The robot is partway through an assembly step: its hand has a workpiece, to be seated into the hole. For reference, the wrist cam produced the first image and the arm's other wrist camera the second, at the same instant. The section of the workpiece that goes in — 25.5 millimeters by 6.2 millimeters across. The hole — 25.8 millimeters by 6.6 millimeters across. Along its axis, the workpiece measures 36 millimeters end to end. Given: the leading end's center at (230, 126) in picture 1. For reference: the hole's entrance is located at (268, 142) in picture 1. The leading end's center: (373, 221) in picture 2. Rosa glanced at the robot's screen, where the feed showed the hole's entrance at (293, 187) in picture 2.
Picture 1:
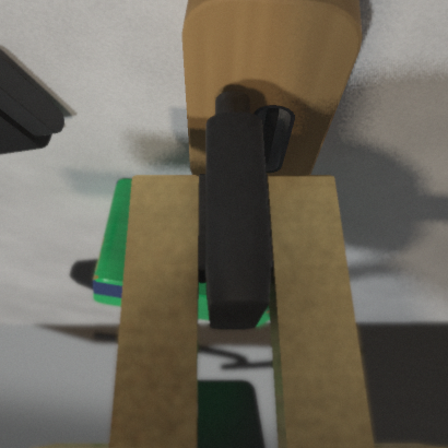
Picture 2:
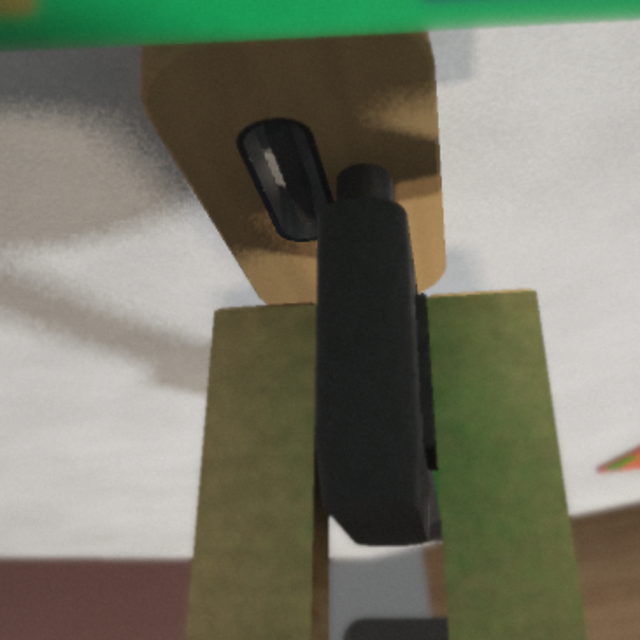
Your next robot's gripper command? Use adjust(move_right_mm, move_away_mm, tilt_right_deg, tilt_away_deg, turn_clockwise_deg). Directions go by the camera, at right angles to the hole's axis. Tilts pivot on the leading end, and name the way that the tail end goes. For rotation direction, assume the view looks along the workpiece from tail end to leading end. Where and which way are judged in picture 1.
adjust(8.1, 8.1, -6, -3, 0)
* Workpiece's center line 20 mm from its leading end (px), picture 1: (233, 223)
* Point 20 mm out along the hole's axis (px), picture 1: (264, 232)
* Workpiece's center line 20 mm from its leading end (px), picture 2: (377, 376)
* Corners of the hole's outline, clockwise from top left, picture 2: (237, 130), (300, 118), (337, 232), (288, 241)
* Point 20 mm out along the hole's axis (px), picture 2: (310, 349)
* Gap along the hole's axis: 1.9 mm
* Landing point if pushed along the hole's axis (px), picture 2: (370, 207)
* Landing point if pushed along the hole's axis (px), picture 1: (231, 118)
